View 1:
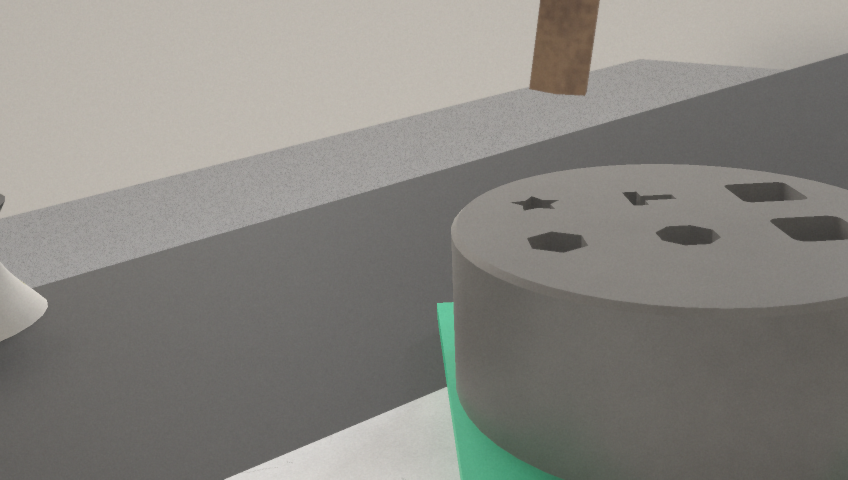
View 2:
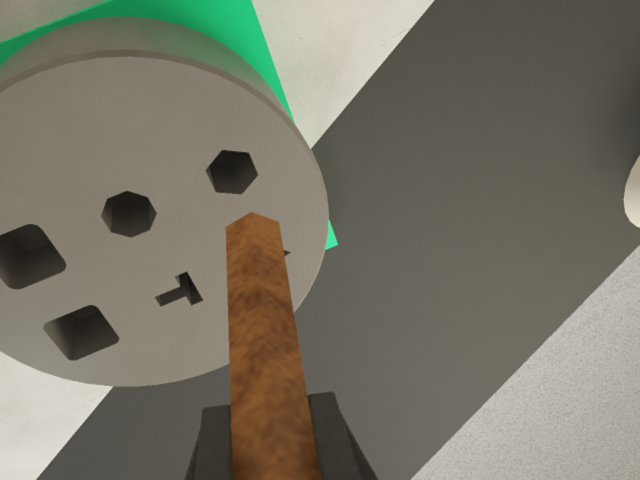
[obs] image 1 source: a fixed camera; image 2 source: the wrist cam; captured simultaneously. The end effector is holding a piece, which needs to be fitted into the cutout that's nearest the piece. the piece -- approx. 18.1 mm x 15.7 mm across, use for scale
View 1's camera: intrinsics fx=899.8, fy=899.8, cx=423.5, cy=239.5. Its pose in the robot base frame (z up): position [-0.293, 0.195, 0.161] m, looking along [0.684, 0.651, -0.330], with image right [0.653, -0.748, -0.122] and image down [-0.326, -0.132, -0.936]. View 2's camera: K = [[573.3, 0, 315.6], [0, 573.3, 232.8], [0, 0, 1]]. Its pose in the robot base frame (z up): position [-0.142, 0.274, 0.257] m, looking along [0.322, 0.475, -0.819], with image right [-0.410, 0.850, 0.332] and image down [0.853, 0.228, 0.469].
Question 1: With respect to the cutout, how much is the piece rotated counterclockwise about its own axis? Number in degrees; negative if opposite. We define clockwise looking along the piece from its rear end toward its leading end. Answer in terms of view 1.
-16

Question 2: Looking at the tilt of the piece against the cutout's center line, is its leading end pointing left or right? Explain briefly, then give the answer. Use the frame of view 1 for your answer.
Leading end at (558, 90)
20 mm back along its center line: (567, 19)
If it were straight, that would be at (558, 19)
The difference has a component of 8.9 px right
At about 3.62 px/mm, that's 8.9 / 3.62 = 2.5 mm
Its rear end leans asin(2.5 / 20) = 7° that way, so its leading end points left
Answer: Left

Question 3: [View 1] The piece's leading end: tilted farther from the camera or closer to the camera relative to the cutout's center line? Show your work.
If it were straight, the piece would be seen about 80° from end-on
It's seen about 84° from end-on
Its rear end leans 84 - 80 = 4° farther from the camera, so its leading end points closer to the camera
Answer: Closer
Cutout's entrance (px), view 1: (557, 241)
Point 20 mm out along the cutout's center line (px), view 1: (557, 177)
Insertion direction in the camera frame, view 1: [0.04, 0.94, 0.33]
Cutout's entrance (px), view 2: (232, 172)
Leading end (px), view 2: (253, 236)
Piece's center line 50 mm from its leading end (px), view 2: (265, 364)
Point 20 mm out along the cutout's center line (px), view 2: (240, 197)
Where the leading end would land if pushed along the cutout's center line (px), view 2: (232, 173)
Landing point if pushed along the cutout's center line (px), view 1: (556, 241)

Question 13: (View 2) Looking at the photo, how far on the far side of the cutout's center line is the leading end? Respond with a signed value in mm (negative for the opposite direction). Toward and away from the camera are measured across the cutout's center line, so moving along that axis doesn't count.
0.2
